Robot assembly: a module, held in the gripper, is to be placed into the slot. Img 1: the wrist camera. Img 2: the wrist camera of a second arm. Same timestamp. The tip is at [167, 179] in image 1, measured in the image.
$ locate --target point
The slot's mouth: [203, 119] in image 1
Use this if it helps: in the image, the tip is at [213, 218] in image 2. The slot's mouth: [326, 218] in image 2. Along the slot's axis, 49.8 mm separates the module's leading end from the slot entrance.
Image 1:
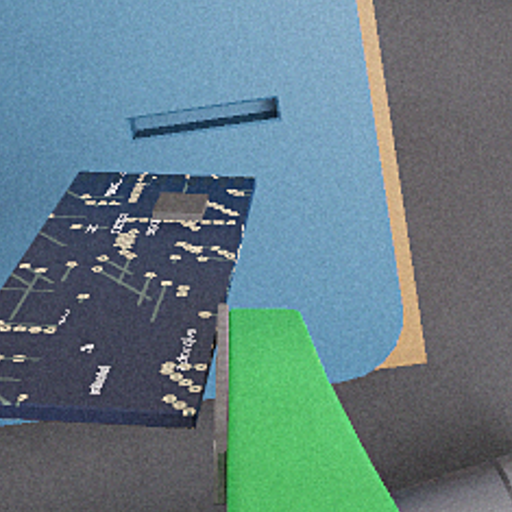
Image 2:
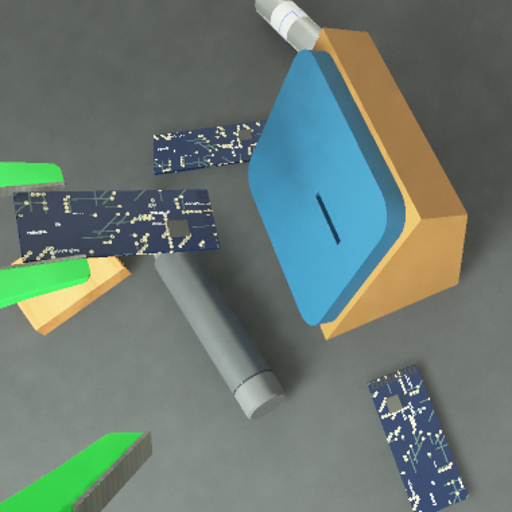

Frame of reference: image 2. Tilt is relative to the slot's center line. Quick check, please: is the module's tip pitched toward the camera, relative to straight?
Yes
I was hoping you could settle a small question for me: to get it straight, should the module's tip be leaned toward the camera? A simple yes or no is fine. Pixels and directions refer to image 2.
No
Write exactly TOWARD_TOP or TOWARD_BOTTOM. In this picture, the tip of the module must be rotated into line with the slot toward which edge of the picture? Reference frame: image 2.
TOWARD_TOP
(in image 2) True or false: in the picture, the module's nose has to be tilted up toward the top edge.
True
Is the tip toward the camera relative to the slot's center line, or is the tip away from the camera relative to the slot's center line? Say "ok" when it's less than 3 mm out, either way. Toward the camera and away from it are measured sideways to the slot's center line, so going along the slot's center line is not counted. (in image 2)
Toward
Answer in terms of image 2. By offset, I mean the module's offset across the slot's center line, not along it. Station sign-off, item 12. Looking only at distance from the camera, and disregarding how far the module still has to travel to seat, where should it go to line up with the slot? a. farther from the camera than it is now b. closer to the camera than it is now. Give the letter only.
a
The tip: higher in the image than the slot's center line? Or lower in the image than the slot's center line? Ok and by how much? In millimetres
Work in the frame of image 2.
Higher, 3.6 mm
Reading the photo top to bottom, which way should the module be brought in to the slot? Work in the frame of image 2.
Toward the bottom
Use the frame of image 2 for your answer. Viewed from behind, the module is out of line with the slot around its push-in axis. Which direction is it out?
Clockwise
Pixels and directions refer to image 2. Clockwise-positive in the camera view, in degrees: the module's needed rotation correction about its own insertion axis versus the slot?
-9.4°
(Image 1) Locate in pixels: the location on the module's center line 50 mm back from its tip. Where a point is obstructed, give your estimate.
[87, 355]
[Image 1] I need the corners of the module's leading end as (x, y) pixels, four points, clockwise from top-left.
[79, 170], [255, 176], [255, 188], [80, 182]
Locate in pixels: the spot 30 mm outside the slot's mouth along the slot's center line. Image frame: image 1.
[188, 175]
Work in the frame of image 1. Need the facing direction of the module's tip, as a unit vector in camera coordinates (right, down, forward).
[0.10, -0.18, 0.98]
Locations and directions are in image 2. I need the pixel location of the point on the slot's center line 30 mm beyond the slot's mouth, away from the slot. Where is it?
[259, 224]
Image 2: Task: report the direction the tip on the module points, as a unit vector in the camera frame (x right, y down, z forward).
[0.81, -0.08, 0.59]
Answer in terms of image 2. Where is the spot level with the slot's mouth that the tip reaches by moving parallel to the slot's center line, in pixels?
[332, 208]
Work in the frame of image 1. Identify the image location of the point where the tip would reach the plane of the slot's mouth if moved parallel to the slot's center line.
[196, 84]
